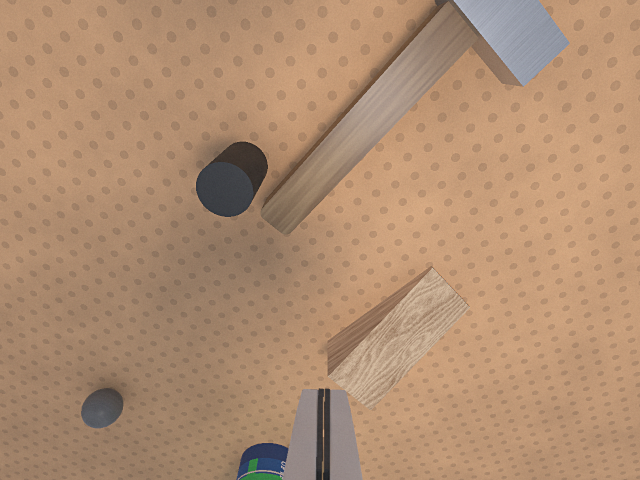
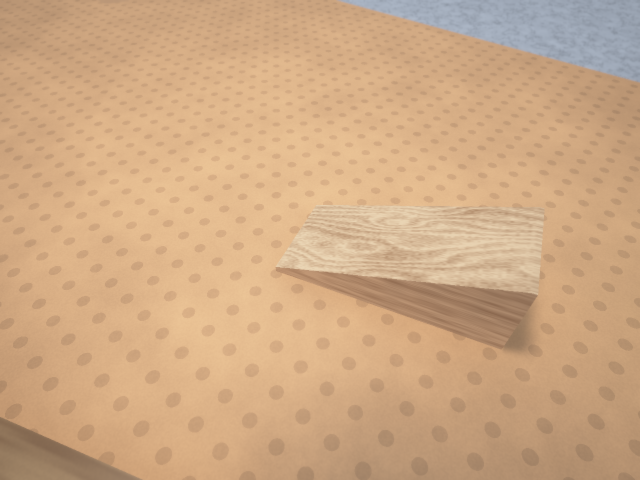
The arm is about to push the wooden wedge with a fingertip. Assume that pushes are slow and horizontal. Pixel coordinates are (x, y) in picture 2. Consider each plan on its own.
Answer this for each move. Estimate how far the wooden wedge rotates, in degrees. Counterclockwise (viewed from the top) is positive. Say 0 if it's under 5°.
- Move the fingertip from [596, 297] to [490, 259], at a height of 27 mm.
0
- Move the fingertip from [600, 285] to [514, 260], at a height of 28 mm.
0
